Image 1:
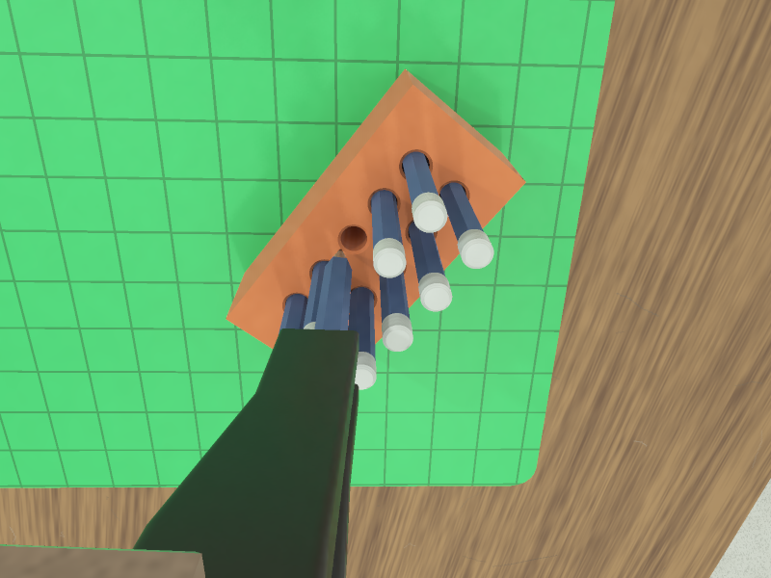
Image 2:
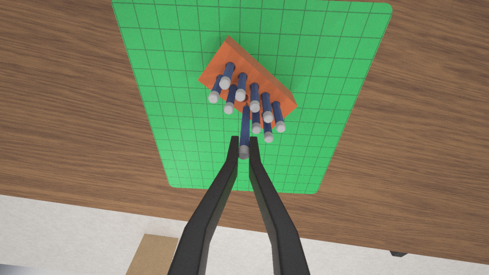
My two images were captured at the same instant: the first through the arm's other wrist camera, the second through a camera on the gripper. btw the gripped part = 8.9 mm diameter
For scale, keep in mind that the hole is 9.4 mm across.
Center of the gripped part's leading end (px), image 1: [340, 250]
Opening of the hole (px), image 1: [353, 239]
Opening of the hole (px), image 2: [244, 97]
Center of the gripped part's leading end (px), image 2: [246, 102]
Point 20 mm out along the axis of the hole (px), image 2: [244, 105]
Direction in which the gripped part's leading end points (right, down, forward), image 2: [0.04, -0.60, 0.80]
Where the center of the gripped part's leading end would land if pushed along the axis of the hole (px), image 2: [246, 101]
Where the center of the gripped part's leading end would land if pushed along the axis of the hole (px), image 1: [340, 246]
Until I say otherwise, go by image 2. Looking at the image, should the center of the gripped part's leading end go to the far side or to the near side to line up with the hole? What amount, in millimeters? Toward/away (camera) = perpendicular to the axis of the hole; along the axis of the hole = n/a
5 mm to the near side
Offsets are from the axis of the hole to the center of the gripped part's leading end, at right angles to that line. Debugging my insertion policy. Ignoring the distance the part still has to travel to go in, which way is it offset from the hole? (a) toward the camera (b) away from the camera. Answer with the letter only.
b
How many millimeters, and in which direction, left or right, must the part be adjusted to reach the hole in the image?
3 mm, left
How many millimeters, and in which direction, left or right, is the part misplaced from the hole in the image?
3 mm, right
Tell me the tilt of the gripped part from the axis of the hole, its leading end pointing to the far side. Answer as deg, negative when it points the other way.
-1
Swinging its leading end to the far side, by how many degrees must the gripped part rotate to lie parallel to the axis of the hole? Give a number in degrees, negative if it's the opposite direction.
1
